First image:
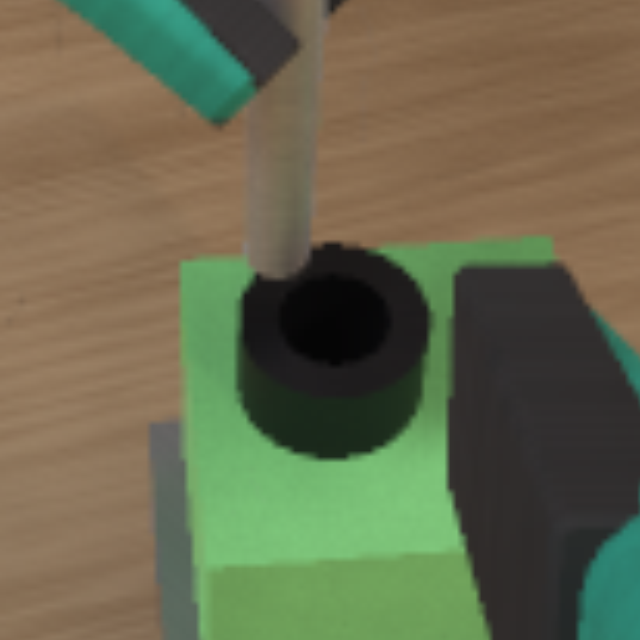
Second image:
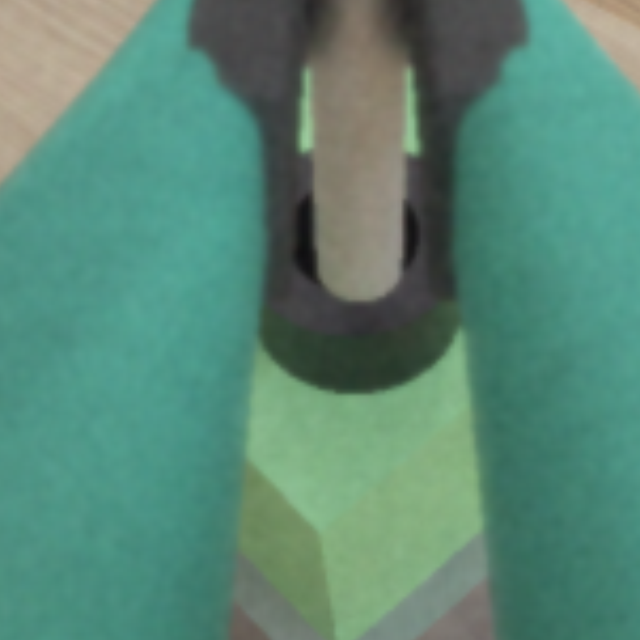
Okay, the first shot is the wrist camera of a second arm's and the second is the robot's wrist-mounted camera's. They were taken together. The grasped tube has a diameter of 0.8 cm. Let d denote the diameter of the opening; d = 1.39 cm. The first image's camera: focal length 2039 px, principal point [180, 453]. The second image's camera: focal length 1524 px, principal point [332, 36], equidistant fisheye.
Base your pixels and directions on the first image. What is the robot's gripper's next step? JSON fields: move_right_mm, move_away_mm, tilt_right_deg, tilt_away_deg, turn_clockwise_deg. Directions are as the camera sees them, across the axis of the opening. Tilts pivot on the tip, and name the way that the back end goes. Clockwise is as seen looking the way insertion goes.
{"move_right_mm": 7.5, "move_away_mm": -3.8, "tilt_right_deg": 0, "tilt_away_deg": 2, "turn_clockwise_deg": 0}
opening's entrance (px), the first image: [334, 319]
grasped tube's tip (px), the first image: [276, 251]
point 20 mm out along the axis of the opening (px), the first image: [342, 214]
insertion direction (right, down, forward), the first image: [0.02, 0.54, 0.84]
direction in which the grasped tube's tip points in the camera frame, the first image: [0.01, 0.51, 0.86]
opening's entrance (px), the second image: [352, 234]
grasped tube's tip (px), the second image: [359, 265]
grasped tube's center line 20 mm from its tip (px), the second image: [358, 141]
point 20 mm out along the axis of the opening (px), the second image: [345, 120]
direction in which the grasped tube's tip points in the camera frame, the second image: [0.02, 0.65, 0.76]
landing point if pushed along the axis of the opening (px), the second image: [362, 304]
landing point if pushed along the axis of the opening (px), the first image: [275, 291]

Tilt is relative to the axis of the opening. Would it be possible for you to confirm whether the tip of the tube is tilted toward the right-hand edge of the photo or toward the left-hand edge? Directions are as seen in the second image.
It is tilted toward the left-hand edge.
